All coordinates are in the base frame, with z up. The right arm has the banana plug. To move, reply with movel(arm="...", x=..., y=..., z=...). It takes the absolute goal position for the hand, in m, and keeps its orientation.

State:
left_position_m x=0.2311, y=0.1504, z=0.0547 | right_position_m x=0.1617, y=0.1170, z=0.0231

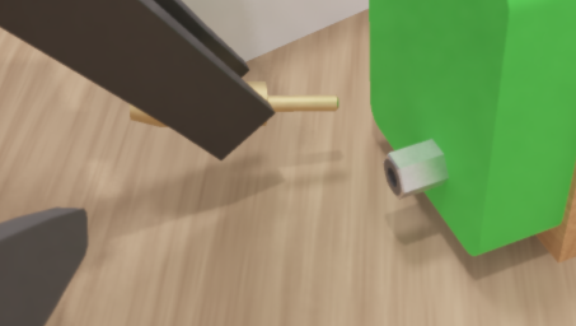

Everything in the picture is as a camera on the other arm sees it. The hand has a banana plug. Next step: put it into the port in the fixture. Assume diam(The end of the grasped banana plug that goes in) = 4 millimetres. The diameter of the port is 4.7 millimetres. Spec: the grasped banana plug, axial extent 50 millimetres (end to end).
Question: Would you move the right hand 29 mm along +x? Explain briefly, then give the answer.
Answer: Now at x=0.1617, y=0.1170, z=0.0231
Move by x=0.0290, y=0.0000, z=0.0000
x: 0.1617 + 0.0290 = 0.1907
y: 0.1170 + 0.0000 = 0.1170
z: 0.0231 + 0.0000 = 0.0231
Answer: movel(arm="right", x=0.1907, y=0.1170, z=0.0231)
